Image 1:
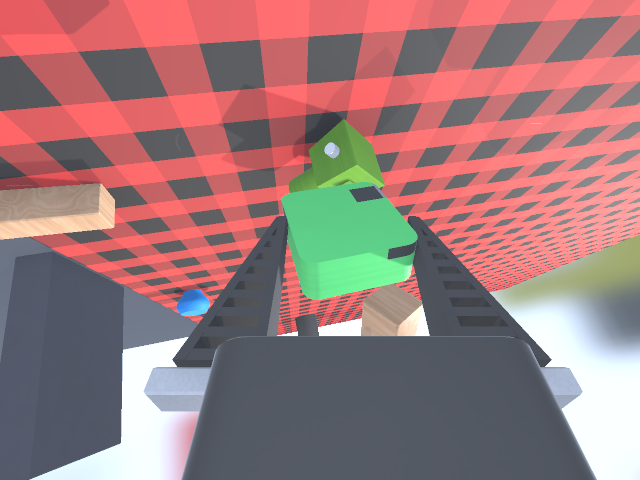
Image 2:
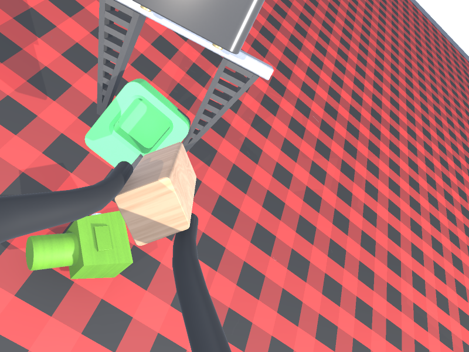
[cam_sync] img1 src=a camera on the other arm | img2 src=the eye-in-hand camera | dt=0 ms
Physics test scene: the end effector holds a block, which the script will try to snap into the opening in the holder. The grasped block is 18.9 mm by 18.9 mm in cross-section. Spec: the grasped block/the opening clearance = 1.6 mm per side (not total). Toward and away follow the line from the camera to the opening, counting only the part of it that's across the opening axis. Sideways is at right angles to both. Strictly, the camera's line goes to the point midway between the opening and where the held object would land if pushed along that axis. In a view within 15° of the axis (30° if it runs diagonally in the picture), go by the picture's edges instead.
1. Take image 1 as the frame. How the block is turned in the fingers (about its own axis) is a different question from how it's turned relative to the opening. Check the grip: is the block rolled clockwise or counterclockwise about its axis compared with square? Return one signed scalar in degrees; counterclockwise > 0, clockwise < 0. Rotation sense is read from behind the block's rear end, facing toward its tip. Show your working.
Across its tip, its midline runs from [375, 290] to [411, 313]
Square in the fingers, that would run from [383, 287] to [402, 318]
So it's rolled about 28° clockwise
So: -28
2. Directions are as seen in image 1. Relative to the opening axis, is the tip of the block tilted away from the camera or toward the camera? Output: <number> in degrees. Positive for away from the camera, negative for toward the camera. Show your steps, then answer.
Tip at [392, 301]
20 mm back along its center line: [388, 332]
If it were straight, that would be at [388, 330]
The difference has a component of 1.9 px toward the camera
At about 1.78 px/mm, that's 1.9 / 1.78 = 1.1 mm
Its rear end leans asin(1.1 / 20) = 3° that way, so its tip points away from the camera
So: 3
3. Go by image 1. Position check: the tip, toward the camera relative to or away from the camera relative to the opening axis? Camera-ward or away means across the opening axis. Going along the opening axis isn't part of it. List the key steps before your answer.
Image 1: tip at [392, 301], opening at [345, 259]
Image 2: tip at [170, 167], opening at [141, 127]
Let g be the gap along the axis, d the offset away from image 1's camera, and s the offset to the right in image 1
s ≈ 20.1 mm
In image 1 it looks 17.7 mm out along the axis: 0.75 g - 0.65 d + 0.07 s = 17.7
In image 2 it looks 5.3 mm out along the axis: 0.29 g + 0.86 d - 0.43 s = 5.3
Solving: g = 27.7 mm, d = 6.9 mm
So: away
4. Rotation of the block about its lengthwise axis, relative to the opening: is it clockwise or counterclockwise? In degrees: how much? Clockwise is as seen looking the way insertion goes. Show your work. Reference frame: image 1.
Across its tip, its midline runs from [375, 290] to [411, 313]
Matched to the opening, that would run from [383, 287] to [402, 318]
So it's rolled about 28° clockwise
So: clockwise, 28°
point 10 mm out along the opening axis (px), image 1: [344, 278]
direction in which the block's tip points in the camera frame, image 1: [-0.02, -0.82, -0.57]
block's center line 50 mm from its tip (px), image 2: [154, 207]
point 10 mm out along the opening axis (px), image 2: [137, 131]
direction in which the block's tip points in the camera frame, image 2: [-0.05, -0.28, 0.96]
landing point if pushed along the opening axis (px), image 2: [176, 150]
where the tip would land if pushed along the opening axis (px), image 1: [400, 252]
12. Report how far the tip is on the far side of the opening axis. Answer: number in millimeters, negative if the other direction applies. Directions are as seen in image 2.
1.1
